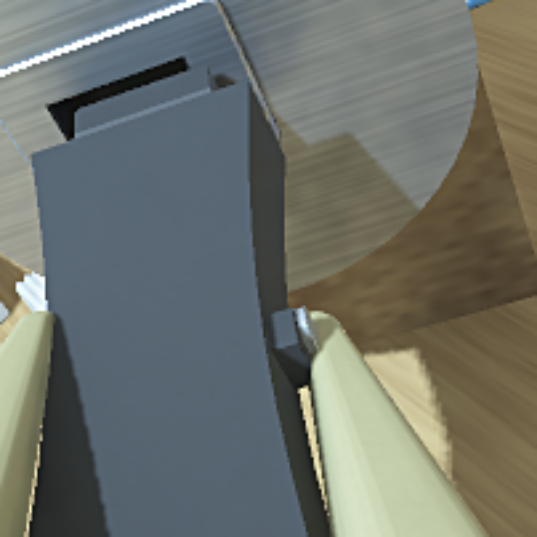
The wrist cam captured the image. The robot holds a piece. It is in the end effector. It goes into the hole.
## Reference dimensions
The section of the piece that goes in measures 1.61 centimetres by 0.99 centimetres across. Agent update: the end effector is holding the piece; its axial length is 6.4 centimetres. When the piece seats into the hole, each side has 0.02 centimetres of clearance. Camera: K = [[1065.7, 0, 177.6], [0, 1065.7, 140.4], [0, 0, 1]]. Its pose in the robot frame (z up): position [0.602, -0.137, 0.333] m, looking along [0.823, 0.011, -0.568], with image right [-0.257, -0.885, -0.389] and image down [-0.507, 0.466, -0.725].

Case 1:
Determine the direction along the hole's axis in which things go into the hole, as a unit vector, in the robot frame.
[0.96, -0.27, 0.00]
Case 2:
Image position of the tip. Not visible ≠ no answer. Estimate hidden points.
(157, 115)
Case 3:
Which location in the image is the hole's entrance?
(133, 117)
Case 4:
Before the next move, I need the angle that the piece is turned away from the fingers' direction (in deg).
16
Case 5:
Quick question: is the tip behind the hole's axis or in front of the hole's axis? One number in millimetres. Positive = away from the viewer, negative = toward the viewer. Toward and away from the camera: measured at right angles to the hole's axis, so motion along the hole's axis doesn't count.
-1
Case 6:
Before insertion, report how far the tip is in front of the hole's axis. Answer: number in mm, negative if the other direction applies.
1
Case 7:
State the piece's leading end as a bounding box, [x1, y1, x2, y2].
[79, 64, 233, 161]
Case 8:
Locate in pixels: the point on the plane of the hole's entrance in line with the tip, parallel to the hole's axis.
(157, 109)
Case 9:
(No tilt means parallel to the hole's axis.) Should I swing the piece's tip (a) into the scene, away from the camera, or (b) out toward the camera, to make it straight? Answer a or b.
a
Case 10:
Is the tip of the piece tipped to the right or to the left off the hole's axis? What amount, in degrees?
3° left
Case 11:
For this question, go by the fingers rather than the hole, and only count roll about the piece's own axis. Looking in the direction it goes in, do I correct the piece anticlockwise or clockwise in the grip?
clockwise
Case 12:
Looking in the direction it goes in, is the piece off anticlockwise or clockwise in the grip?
anticlockwise
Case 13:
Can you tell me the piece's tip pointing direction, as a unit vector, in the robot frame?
[0.96, -0.26, 0.11]
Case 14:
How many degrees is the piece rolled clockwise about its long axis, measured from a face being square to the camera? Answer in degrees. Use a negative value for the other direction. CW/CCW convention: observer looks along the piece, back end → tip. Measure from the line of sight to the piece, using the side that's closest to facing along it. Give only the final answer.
-21
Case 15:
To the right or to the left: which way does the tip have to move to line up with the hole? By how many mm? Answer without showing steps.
3 mm left
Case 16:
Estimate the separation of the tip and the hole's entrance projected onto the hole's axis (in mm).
1
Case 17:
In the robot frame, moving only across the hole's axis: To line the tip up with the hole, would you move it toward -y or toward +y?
+y
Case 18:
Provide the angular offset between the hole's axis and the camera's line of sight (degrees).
37
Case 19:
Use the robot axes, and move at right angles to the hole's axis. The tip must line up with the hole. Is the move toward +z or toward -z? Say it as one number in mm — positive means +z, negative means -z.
0
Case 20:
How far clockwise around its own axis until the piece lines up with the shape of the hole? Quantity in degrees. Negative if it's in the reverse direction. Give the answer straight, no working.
0
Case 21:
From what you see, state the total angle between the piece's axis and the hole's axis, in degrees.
6
